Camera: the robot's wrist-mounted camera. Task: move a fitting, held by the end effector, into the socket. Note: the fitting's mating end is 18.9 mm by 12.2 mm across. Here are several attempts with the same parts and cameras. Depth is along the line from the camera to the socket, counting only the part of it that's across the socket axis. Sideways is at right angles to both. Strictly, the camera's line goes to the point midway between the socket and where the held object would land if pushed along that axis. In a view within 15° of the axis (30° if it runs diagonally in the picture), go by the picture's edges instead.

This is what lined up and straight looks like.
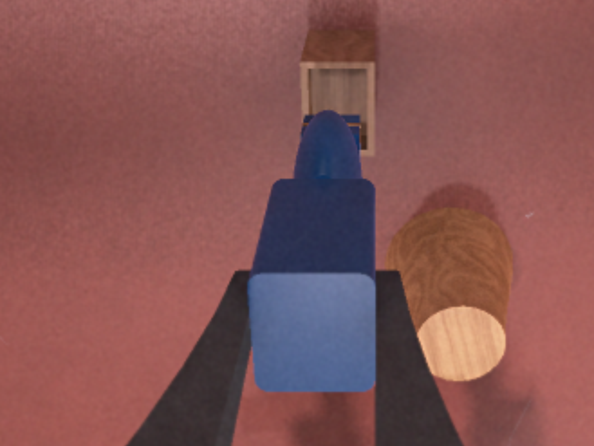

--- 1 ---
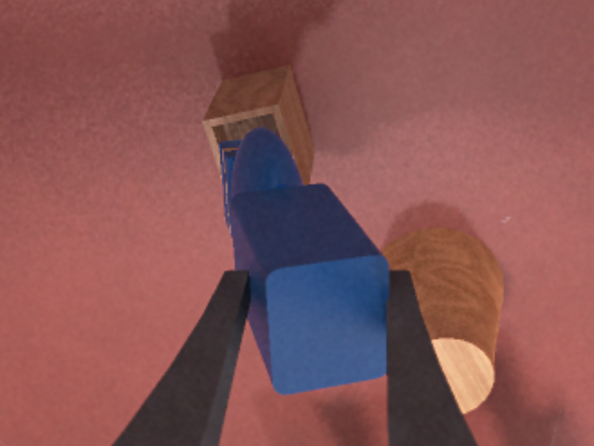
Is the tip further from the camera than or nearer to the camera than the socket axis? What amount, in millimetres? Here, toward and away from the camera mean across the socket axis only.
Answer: nearer, 0.8 mm
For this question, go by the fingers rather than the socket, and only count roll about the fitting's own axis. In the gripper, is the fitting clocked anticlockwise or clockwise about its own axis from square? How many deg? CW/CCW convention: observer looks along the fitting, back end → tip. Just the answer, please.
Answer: anticlockwise, 1°
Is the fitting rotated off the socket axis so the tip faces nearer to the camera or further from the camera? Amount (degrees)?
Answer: further, 11°
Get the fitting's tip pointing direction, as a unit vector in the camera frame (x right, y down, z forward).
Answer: [-0.30, -0.36, 0.88]

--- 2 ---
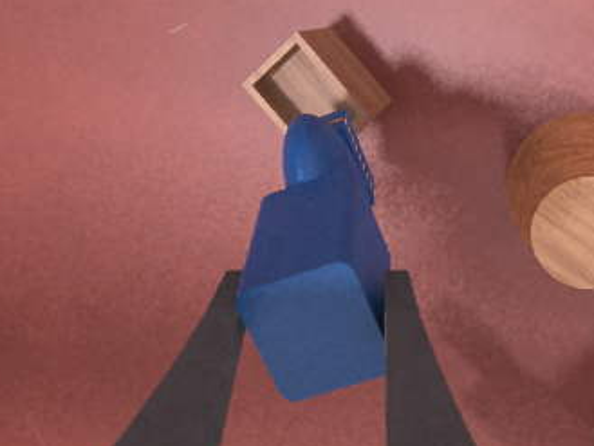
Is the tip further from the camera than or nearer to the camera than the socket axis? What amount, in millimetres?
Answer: nearer, 2.8 mm
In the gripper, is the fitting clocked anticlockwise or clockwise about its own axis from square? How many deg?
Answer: anticlockwise, 20°
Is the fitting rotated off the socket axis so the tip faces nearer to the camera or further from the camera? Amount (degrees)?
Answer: further, 4°
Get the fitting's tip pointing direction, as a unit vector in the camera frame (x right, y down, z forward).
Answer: [0.00, -0.46, 0.89]

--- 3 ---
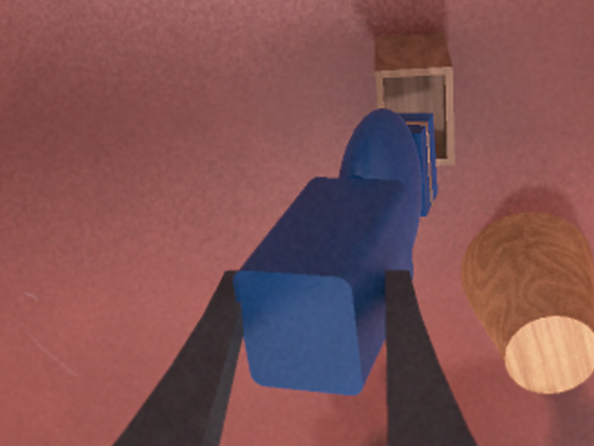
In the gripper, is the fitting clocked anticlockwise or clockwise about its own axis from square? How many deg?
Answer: anticlockwise, 5°
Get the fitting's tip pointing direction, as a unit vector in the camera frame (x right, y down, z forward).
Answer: [0.27, -0.46, 0.84]

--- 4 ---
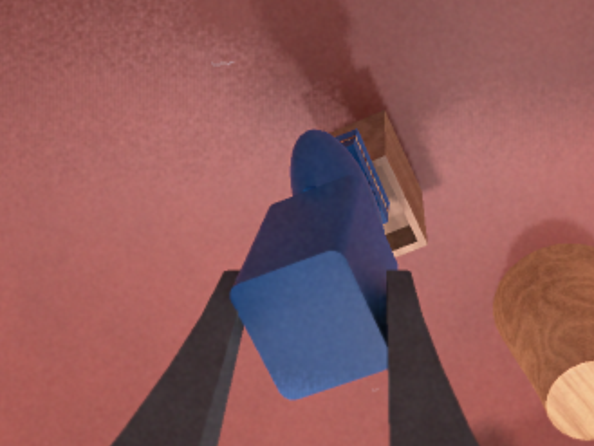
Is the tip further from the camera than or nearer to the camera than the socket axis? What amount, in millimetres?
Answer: nearer, 10.9 mm
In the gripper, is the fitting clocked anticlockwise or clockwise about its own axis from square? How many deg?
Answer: anticlockwise, 23°
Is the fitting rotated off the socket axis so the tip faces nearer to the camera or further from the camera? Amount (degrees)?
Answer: further, 5°
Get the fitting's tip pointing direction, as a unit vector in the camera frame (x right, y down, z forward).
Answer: [0.05, -0.38, 0.92]

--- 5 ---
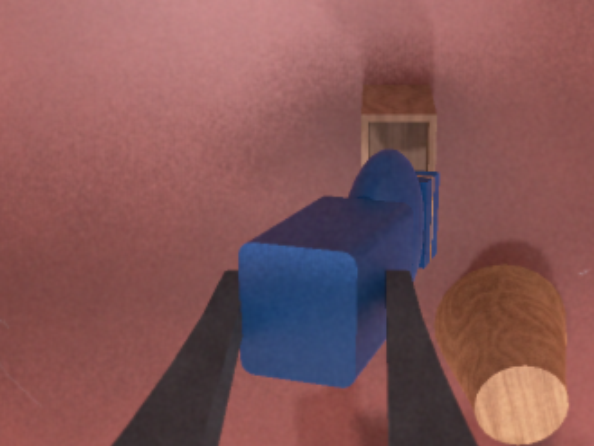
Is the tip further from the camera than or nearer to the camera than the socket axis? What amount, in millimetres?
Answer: further, 4.0 mm
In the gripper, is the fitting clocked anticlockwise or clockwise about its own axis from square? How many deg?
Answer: clockwise, 1°
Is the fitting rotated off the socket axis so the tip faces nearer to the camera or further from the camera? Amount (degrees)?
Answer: further, 10°
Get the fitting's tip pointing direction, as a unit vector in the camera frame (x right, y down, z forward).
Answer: [0.28, -0.24, 0.93]

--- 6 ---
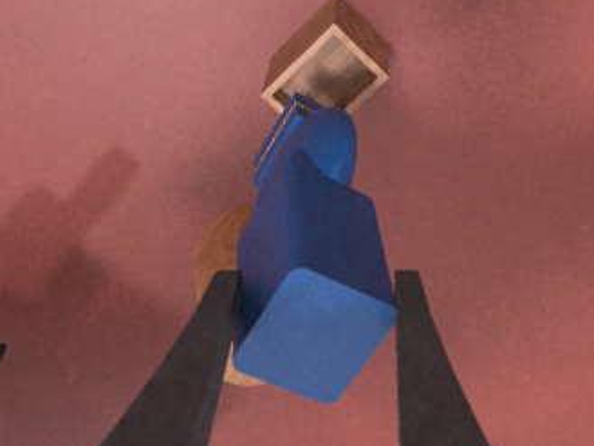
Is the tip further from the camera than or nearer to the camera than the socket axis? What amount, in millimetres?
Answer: further, 5.5 mm
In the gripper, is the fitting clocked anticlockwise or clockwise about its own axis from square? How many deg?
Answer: clockwise, 32°
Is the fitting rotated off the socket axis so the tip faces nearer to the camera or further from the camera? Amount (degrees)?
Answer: nearer, 2°
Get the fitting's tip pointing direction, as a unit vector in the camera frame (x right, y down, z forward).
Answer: [-0.11, -0.52, 0.85]

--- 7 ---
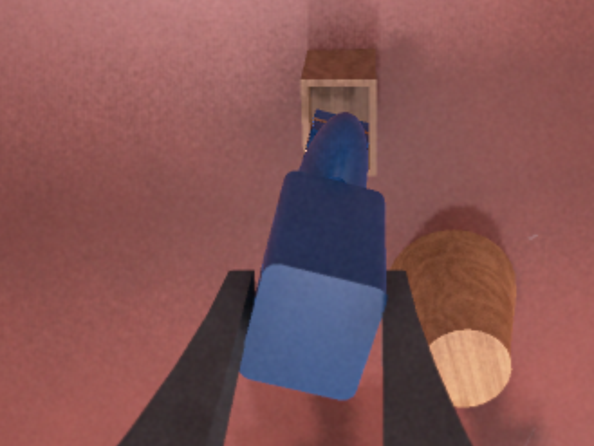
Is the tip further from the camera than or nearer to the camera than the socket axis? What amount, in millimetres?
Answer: nearer, 1.7 mm
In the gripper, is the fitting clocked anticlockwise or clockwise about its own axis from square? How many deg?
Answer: clockwise, 16°
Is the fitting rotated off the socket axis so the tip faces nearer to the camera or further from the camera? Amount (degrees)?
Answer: nearer, 2°
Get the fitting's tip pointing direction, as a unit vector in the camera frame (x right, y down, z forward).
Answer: [0.00, -0.46, 0.89]
